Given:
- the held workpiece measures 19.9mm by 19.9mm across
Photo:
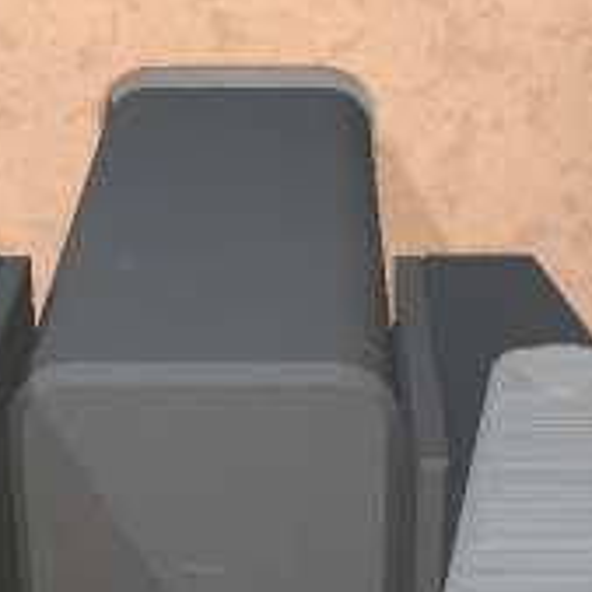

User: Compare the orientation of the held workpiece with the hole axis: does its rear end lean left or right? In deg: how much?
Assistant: 0.0 degrees
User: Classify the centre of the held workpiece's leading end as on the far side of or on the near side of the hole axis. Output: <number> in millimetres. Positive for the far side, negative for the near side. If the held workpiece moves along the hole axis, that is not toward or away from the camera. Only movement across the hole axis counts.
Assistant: +0.1
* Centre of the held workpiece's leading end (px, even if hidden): (239, 211)
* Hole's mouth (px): (240, 201)
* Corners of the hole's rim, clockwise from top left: (102, 71), (373, 71), (370, 323), (114, 323)
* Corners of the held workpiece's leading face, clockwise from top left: (114, 94), (359, 94), (357, 322), (125, 322)
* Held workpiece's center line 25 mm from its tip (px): (227, 336)
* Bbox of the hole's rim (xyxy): [102, 71, 373, 323]
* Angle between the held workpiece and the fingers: 0.3 degrees
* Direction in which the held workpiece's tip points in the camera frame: [0.00, -0.43, 0.90]
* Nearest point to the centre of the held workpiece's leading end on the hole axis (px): (239, 210)
